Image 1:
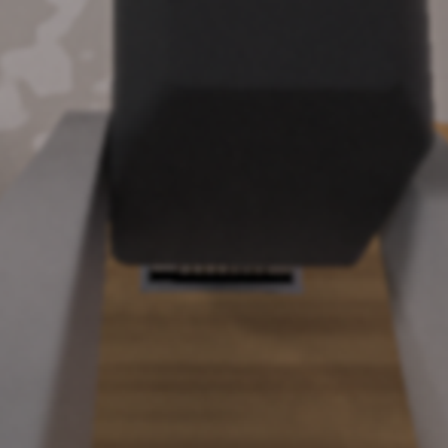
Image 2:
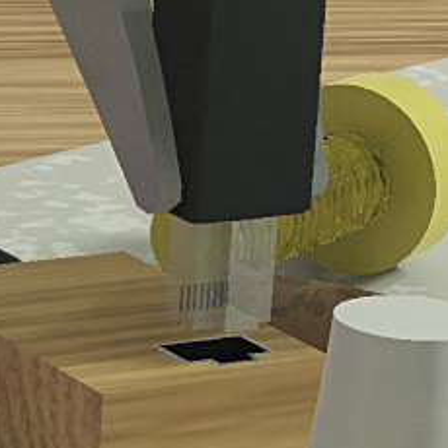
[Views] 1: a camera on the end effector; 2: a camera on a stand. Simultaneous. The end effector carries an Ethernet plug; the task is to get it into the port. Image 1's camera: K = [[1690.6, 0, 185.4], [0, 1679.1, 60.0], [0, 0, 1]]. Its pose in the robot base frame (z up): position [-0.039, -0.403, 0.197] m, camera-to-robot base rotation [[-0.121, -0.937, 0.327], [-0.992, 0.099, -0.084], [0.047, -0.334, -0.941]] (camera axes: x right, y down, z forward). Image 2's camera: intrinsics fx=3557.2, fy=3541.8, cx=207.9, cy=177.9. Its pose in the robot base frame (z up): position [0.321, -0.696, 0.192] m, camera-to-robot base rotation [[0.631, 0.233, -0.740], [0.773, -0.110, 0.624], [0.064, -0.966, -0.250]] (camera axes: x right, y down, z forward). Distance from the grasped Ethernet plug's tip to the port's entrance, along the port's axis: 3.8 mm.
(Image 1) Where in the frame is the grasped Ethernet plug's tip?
[221, 231]
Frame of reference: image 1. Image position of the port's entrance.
[221, 242]
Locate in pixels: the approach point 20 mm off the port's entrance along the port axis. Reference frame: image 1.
[239, 179]
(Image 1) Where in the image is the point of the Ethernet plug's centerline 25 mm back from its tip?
[246, 144]
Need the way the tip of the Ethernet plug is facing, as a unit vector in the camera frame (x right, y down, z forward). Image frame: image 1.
[-0.05, 0.34, 0.94]
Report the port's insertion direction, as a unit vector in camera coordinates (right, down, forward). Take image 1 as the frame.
[-0.05, 0.33, 0.94]
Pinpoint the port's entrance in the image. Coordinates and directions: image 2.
[214, 348]
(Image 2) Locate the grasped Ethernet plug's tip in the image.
[217, 320]
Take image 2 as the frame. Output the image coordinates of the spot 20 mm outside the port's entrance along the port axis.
[224, 197]
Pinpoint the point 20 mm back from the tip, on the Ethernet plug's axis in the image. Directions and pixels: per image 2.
[228, 168]
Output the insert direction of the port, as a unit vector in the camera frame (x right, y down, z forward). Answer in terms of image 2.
[-0.06, 0.97, 0.25]
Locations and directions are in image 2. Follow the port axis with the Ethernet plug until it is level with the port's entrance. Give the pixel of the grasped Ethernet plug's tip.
[215, 348]
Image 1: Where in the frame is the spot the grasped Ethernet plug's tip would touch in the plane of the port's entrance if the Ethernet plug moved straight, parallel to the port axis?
[218, 242]
